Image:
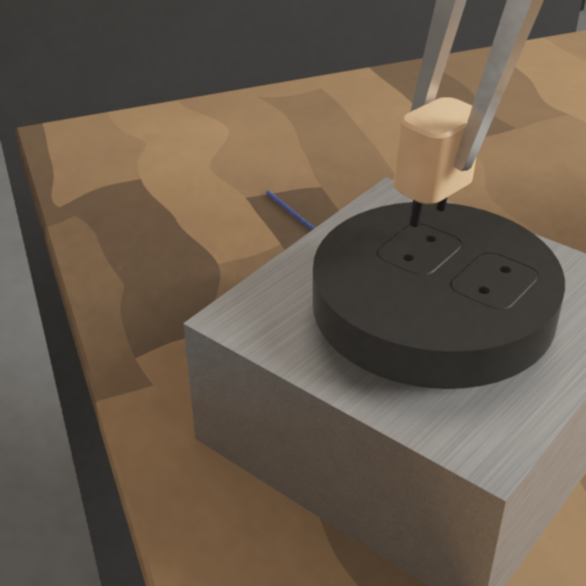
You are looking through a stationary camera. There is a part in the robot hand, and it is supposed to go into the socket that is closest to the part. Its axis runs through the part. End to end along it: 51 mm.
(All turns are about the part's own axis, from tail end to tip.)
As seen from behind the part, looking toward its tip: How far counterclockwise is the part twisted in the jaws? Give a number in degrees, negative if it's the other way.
10
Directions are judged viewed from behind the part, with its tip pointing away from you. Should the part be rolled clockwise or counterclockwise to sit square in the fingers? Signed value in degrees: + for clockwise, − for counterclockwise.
10
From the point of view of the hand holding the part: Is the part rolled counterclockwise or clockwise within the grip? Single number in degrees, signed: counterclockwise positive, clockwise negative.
10
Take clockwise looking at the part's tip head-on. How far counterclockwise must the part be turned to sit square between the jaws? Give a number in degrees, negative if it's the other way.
10
